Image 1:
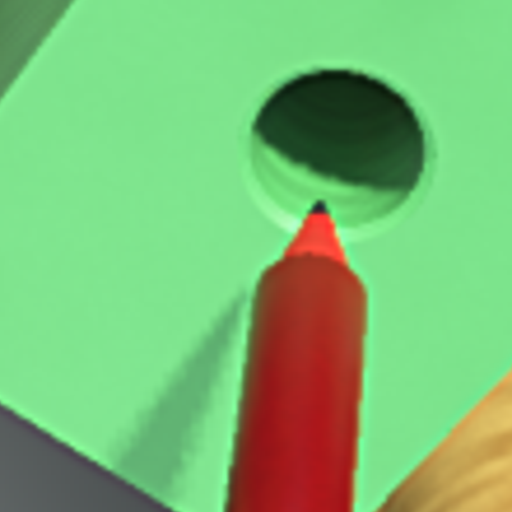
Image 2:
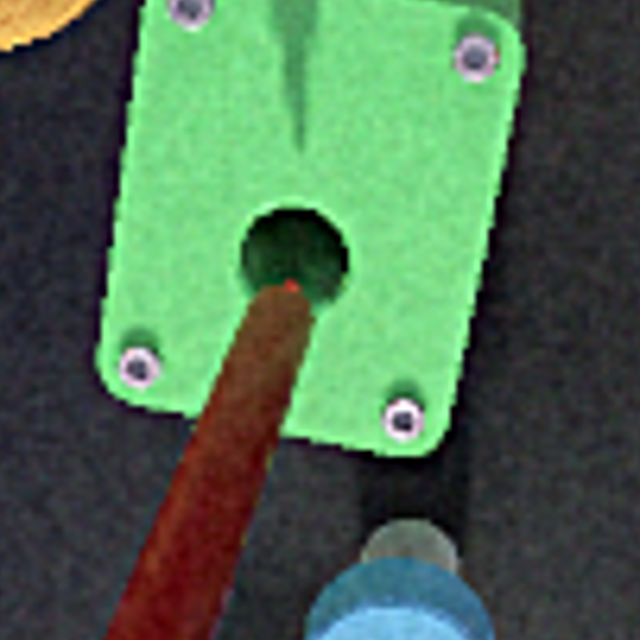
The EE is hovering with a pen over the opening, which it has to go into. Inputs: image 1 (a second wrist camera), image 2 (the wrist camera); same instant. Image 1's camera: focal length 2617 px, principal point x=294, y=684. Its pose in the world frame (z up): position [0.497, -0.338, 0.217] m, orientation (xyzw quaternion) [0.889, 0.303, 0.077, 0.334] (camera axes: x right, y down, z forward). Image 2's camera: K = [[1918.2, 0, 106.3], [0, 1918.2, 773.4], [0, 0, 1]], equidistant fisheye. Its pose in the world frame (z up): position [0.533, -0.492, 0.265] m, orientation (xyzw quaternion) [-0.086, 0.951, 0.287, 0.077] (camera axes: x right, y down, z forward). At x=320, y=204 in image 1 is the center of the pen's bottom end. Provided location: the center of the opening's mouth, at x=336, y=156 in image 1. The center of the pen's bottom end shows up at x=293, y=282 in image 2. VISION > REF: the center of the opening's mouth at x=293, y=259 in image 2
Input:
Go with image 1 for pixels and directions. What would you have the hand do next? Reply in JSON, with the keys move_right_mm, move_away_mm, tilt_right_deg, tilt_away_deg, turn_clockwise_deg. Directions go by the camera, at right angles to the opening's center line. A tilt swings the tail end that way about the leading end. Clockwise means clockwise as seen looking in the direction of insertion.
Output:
{"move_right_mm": 0.8, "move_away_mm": 0.6, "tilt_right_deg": 0, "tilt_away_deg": 0, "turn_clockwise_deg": 0}
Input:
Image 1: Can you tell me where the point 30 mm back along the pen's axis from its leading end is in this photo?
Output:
x=296, y=441
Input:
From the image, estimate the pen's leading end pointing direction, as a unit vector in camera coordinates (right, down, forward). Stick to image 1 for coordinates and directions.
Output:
[0.06, -0.64, 0.77]
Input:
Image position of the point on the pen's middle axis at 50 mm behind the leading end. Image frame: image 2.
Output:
x=232, y=446
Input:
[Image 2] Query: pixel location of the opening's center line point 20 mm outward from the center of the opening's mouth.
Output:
x=274, y=311
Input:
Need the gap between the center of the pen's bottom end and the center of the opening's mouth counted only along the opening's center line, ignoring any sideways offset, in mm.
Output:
8 mm
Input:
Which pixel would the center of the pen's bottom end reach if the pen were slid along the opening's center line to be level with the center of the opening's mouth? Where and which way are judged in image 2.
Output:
x=301, y=261
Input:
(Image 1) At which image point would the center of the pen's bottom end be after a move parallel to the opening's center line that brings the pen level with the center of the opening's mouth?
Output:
x=326, y=147
